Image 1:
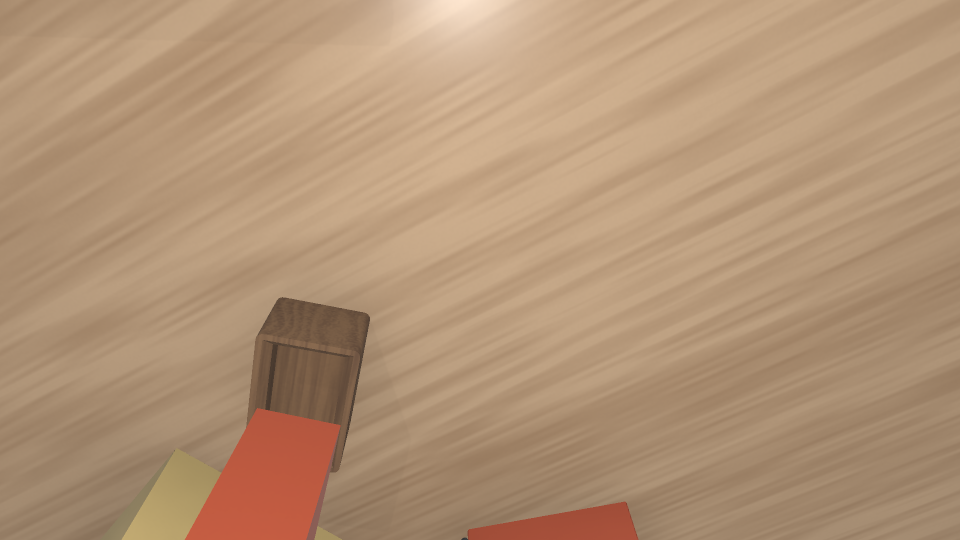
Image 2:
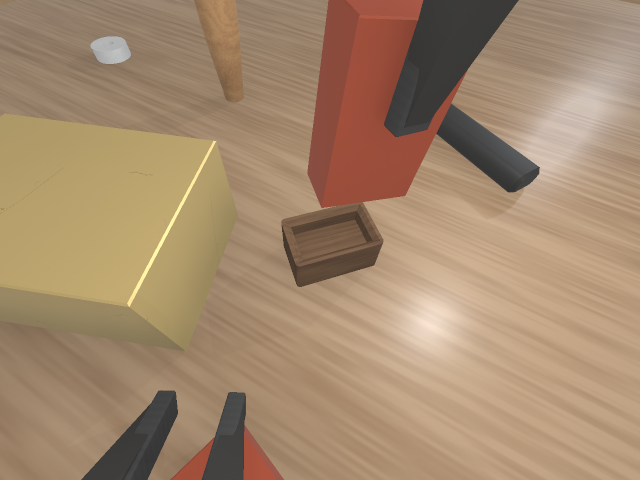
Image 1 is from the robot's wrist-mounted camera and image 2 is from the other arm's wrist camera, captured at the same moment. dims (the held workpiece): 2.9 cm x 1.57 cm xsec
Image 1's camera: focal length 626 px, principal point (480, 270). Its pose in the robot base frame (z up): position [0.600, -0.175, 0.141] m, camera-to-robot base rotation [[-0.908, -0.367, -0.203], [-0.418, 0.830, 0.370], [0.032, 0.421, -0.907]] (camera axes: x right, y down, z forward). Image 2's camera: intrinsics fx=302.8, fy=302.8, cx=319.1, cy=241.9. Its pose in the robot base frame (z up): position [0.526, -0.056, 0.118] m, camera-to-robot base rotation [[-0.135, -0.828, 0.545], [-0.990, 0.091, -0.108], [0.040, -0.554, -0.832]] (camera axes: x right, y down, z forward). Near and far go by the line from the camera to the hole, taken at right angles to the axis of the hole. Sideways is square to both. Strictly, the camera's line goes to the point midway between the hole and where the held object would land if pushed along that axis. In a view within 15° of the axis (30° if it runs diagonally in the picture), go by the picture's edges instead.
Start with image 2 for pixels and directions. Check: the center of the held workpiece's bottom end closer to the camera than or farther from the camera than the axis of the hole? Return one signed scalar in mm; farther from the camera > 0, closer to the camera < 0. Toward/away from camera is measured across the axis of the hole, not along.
-0.4

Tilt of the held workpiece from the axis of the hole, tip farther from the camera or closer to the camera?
Closer

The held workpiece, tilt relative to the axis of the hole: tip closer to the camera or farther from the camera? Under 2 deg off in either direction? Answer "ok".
Closer

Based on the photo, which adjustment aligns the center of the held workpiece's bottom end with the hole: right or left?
Left

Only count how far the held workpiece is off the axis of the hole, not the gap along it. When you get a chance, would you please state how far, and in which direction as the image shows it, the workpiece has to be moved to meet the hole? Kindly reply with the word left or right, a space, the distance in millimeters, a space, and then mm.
left 6.0 mm

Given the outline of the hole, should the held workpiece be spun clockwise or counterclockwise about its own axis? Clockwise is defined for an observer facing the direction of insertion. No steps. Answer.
Counterclockwise

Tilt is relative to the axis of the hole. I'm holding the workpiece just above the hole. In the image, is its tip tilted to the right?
No

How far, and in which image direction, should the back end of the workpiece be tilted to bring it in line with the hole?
4.5° to the left

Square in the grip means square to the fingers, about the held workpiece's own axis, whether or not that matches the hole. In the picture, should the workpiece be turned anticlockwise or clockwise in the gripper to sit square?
anticlockwise

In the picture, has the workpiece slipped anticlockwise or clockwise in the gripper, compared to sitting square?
clockwise
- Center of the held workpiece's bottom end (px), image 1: (286, 478)
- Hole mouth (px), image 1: (299, 407)
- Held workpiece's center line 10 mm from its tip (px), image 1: (272, 513)
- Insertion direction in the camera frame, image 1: [-0.03, -0.42, 0.91]
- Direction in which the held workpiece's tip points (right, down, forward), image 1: [-0.04, -0.33, 0.94]
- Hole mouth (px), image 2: (331, 231)
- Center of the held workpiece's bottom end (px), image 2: (355, 185)
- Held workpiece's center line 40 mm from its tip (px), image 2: (395, 53)
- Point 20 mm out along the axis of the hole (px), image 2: (335, 197)
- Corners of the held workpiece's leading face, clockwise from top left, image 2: (307, 174), (385, 165), (404, 196), (321, 208)
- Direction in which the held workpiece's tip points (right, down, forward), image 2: [-0.13, 0.59, 0.80]
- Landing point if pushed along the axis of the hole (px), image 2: (346, 234)
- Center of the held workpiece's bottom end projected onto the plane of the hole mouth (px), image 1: (316, 392)

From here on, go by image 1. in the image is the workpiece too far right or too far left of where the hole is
too far right

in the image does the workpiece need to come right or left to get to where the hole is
left
